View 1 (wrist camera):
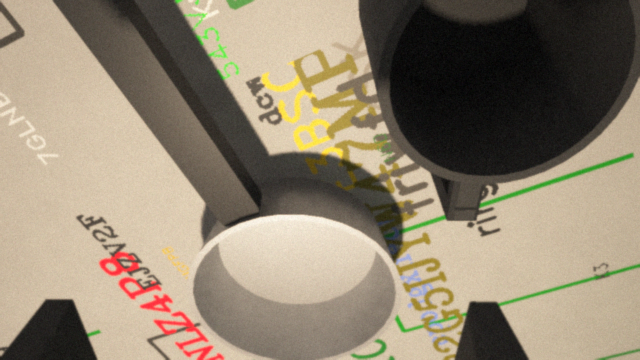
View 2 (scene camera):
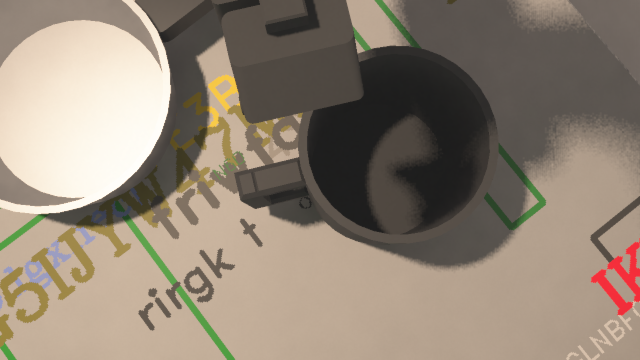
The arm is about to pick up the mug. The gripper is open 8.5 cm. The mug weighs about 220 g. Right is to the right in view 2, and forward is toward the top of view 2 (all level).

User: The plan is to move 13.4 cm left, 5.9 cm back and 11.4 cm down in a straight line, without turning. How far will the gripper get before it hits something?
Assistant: All the way
